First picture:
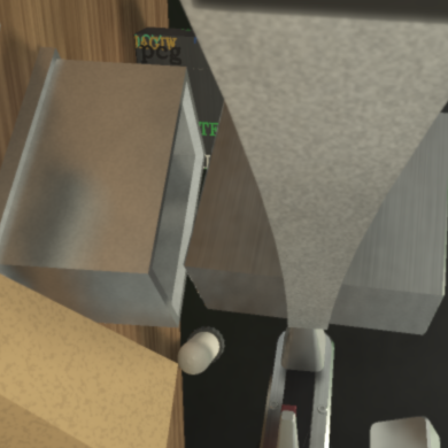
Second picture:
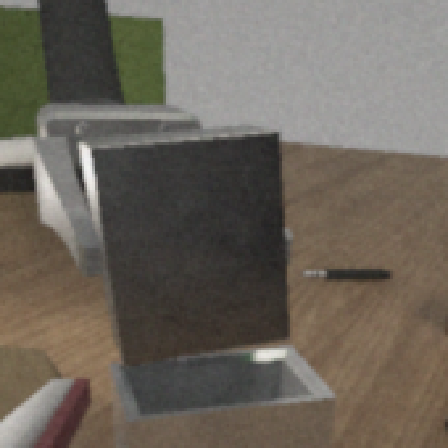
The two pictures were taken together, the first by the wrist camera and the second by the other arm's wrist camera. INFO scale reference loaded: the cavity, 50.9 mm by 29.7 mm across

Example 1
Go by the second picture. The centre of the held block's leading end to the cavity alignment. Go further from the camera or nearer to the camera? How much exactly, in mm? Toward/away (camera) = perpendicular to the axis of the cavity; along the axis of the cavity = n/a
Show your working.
The second picture: leading end at (199, 338), cavity at (218, 379)
The first picture: leading end at (215, 203), cavity at (182, 201)
Let g be the gap along the axis, d the offset away from the second picture's camera, and s the offset to the right in the second picture
s ≈ -5.8 mm
In the second picture it looks 12.0 mm out along the axis: 0.9 g + 0.43 d + 0.01 s = 12.0
In the first picture it looks -0.1 mm across the axis (down is positive): -0.69 d - 0.72 s = -0.1
Solving: g = 10.4 mm, d = 6.2 mm
=> 6.2 mm nearer

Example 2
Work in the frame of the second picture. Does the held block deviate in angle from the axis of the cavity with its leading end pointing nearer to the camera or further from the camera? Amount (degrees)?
2° nearer

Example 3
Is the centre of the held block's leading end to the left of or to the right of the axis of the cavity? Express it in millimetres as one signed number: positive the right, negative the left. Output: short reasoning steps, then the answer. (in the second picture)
Leading end at (199, 338), cavity at (218, 379)
Gap along the axis ≈ 10.4 mm
Pushed straight in, it lands at (199, 370)
Its miss has a component of 19.3 px to the left
Scale that way ≈ 3.32 px/mm
Offset = 19.3 / 3.32 = 5.8 mm
=> -5.8

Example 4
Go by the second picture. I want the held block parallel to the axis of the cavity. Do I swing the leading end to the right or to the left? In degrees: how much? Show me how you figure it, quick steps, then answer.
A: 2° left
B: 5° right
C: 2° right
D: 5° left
Leading end at (199, 338)
50 mm back along its center line: (179, 163)
If it were straight, that would be at (197, 163)
The difference has a component of 17.7 px to the left
At about 3.77 px/mm, that's 17.7 / 3.77 = 4.7 mm
Its rear end leans asin(4.7 / 50) = 5° that way, so its leading end points to the right
=> D
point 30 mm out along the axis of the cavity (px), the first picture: (291, 208)
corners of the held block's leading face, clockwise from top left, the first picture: (224, 97), (239, 157), (205, 306), (183, 264)
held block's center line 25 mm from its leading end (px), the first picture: (310, 213)
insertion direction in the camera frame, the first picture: [-1.00, -0.06, 0.01]
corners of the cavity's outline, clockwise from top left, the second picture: (125, 367), (282, 352), (316, 391), (141, 412)
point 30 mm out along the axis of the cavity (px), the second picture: (219, 282)
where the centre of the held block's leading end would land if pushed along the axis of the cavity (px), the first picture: (175, 200)
